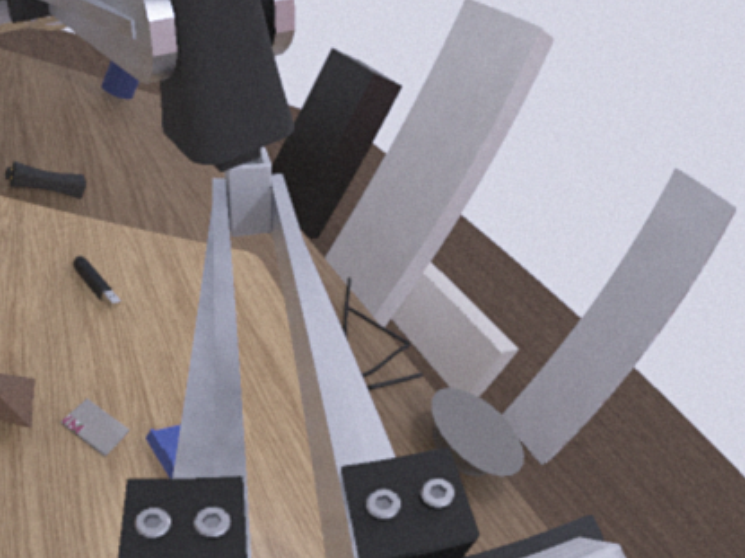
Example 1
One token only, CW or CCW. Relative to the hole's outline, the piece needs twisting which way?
CW
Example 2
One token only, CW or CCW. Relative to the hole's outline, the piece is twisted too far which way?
CCW
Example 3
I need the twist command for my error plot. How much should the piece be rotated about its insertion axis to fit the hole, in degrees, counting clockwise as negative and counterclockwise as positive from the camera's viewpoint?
-21°
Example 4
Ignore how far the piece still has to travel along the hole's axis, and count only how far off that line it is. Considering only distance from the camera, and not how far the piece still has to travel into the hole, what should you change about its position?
Move it farther from the camera
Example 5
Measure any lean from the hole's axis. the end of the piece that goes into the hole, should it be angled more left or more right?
left
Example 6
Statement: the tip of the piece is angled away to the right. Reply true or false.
true
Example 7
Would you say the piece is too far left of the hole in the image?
Yes
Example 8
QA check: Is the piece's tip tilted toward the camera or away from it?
The tip is tilted 4° away from the camera.
